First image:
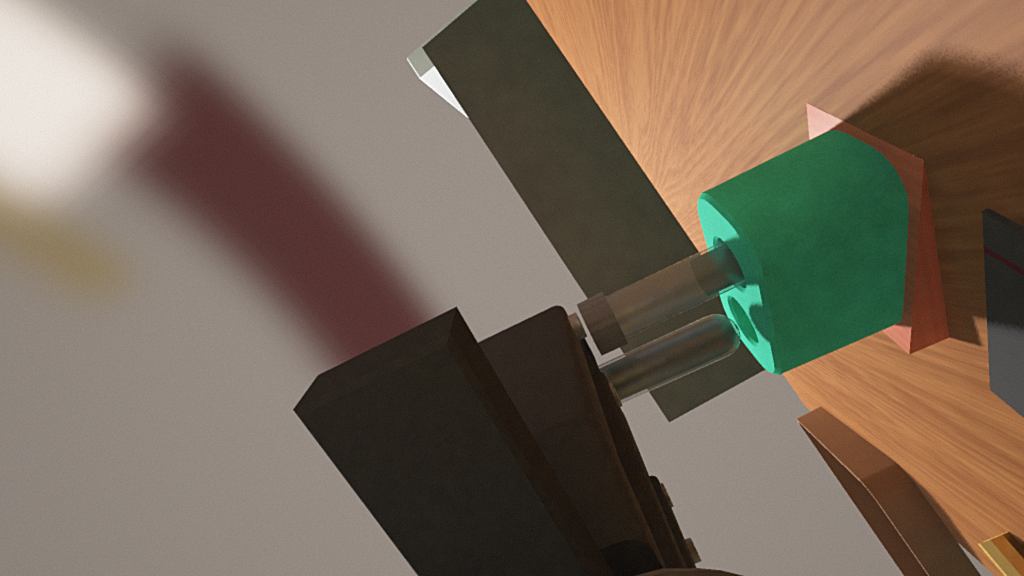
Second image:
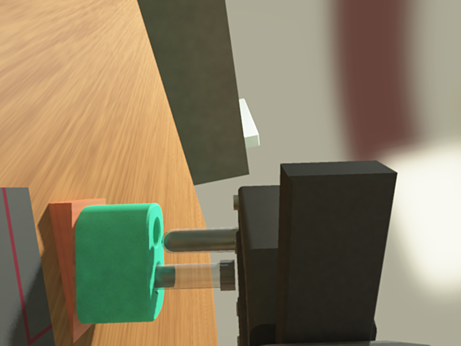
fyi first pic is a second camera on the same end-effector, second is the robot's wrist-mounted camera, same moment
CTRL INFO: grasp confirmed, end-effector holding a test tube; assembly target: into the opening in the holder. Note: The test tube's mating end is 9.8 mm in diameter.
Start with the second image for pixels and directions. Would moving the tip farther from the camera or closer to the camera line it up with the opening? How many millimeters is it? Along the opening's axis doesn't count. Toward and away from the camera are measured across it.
2.9 mm farther
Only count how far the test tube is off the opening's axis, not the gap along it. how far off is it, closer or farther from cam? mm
closer, 2.9 mm
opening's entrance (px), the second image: (157, 232)
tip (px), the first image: (736, 327)
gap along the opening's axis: 2.8 mm
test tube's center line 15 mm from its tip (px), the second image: (198, 240)
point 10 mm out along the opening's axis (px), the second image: (181, 231)
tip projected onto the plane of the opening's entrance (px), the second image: (155, 242)
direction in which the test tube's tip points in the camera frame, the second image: [-1.00, 0.03, 0.00]
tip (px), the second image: (161, 241)
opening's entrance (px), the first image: (742, 320)
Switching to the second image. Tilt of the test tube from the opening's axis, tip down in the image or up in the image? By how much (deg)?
0°
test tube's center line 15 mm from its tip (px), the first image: (673, 355)
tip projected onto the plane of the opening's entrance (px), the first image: (748, 321)
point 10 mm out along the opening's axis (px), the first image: (701, 339)
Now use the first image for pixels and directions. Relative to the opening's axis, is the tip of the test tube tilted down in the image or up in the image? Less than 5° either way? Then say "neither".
neither
